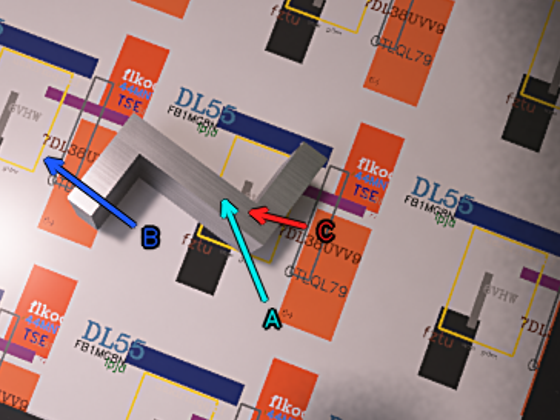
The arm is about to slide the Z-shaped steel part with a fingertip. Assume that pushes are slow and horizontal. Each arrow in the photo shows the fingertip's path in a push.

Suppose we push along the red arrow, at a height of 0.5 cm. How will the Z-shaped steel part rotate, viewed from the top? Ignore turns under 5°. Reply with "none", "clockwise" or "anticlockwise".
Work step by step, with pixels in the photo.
The push goes from [304, 226] to [252, 212].
In the photo, it goes mostly left.
The center of mass is at [193, 189]. Projected to the push's height, it's at [190, 196].
The push's line passes through the center of mass.
Pushing left, through the center of mass, slides it with almost no turn.
Answer: none
